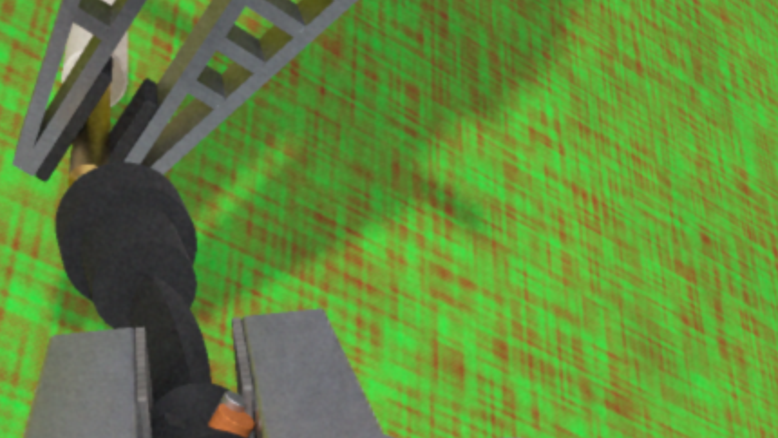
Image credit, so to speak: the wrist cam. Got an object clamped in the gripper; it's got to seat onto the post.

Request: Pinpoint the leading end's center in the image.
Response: (120, 222)
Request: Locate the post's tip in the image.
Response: (87, 185)
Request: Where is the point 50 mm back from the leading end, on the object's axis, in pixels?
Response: (189, 411)
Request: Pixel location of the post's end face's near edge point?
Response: (88, 172)
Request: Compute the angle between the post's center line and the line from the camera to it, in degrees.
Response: 21°
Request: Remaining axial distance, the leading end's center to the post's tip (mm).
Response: 27.6 mm
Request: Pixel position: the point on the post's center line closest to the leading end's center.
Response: (83, 256)
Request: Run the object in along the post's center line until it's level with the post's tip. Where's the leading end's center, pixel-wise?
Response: (120, 154)
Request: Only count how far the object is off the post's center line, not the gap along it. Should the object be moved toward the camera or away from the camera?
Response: away from the camera
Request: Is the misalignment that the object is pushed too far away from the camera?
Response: No
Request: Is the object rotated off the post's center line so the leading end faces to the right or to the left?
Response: left
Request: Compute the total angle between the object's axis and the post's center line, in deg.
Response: 8°
